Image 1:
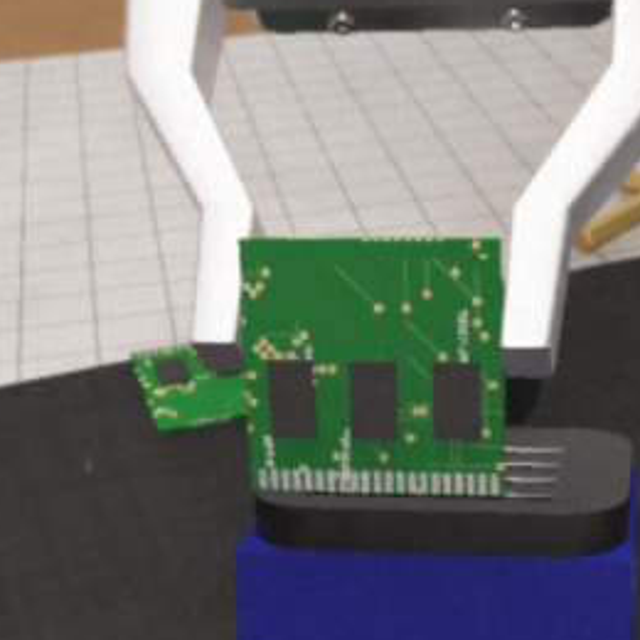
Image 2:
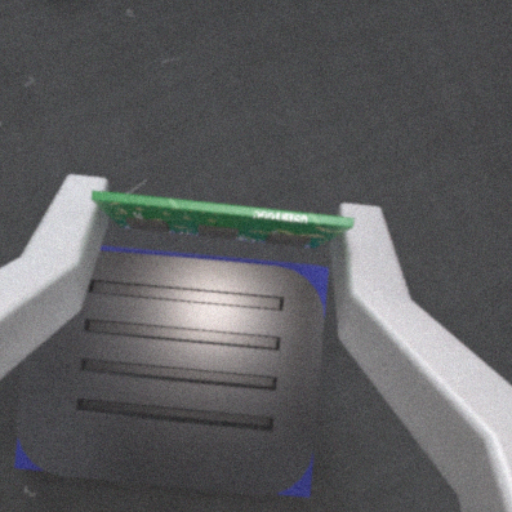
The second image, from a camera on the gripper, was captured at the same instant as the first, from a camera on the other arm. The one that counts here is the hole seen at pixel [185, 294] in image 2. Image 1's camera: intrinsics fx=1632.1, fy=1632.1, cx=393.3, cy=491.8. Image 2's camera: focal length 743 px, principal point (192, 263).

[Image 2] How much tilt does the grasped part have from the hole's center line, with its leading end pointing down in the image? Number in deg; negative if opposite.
0
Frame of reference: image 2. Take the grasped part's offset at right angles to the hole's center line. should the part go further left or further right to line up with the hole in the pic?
further left
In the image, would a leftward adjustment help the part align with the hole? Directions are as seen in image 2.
Yes
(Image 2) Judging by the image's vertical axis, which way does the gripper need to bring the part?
Down
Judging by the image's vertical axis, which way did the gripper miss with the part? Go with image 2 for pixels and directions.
Up
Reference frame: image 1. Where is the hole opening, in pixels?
(426, 494)
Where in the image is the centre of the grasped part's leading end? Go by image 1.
(377, 492)
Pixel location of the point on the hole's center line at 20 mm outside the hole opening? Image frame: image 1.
(423, 386)
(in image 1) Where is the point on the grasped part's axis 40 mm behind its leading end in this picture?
(368, 260)
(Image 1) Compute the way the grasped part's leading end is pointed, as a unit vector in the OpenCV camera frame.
[0.03, 0.95, 0.32]
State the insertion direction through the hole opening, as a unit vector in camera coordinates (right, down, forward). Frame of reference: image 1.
[0.03, 0.95, 0.32]
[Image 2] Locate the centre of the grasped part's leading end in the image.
(218, 234)
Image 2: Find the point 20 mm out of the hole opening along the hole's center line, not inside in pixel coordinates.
(181, 293)
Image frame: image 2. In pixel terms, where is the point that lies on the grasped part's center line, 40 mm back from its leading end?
(221, 211)
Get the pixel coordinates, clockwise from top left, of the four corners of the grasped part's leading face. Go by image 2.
(123, 220), (314, 241), (313, 248), (122, 227)
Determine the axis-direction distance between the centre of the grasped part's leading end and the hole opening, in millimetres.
5.0 mm
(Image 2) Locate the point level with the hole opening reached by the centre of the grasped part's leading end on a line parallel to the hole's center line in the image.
(217, 236)
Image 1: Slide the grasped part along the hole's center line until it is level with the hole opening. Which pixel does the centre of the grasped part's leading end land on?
(378, 520)
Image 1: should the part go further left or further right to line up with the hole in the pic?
further right
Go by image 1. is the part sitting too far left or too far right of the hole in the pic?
too far left
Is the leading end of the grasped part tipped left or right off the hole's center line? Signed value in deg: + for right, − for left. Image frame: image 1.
0
